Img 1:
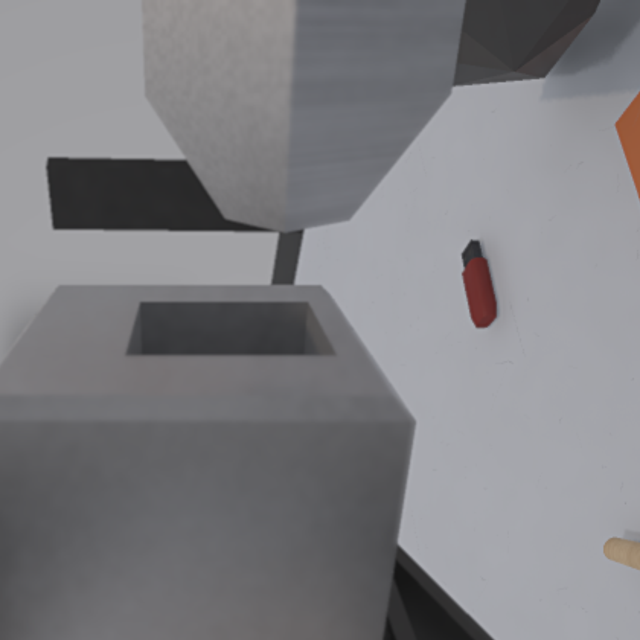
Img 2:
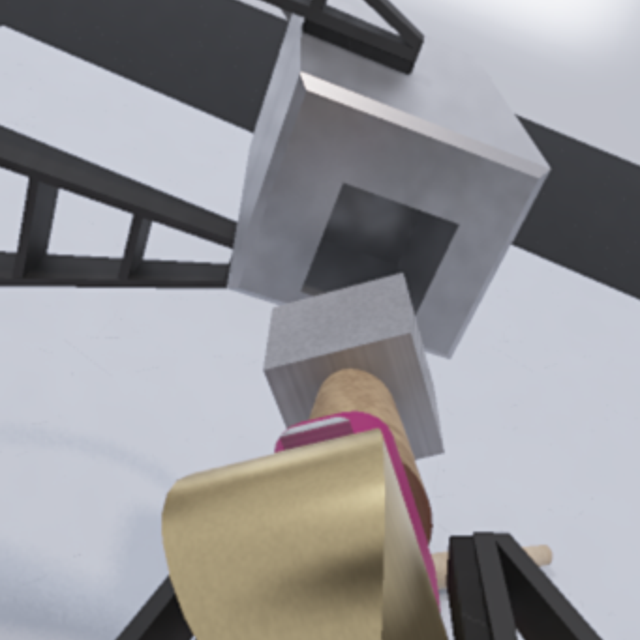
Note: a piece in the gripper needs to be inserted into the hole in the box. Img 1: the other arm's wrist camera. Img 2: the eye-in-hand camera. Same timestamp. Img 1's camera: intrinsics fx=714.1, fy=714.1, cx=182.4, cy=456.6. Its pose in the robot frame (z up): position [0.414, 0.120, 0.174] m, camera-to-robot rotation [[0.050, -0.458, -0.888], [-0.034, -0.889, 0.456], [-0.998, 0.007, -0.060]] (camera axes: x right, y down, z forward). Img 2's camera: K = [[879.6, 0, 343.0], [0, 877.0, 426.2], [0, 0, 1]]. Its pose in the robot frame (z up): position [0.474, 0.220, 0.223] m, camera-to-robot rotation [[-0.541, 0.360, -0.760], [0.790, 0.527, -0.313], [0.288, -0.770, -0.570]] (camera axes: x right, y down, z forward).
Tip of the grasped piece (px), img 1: (286, 219)
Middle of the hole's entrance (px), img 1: (226, 325)
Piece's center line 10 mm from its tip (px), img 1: (293, 100)
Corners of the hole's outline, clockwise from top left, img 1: (140, 301), (308, 301), (337, 356), (124, 355)
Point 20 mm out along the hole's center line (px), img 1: (231, 112)
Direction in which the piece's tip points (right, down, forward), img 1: [0.01, 0.87, 0.49]
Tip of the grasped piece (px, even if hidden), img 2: (354, 314)
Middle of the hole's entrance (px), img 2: (378, 258)
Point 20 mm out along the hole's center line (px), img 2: (387, 318)
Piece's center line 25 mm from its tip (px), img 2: (356, 402)
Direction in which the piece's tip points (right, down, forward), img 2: [0.00, -0.56, 0.83]
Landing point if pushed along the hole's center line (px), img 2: (351, 281)
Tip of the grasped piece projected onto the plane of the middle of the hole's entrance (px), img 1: (280, 332)
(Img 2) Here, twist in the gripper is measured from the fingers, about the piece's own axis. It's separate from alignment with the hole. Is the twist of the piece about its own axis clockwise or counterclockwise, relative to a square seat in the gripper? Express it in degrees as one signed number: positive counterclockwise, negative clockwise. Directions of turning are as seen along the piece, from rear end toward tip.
15
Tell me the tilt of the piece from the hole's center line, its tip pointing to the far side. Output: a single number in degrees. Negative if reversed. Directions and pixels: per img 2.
1
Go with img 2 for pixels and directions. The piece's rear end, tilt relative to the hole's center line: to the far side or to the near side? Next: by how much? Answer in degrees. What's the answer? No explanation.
1 degree to the near side
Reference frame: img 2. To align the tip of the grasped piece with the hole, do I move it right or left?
Right
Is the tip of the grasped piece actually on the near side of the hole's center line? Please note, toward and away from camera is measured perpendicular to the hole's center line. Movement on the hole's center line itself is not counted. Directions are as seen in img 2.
No
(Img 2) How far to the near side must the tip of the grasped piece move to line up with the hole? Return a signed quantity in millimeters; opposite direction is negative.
3.4
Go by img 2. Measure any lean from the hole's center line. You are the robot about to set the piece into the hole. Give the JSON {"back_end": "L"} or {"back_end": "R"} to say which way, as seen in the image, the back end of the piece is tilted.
{"back_end": "L"}
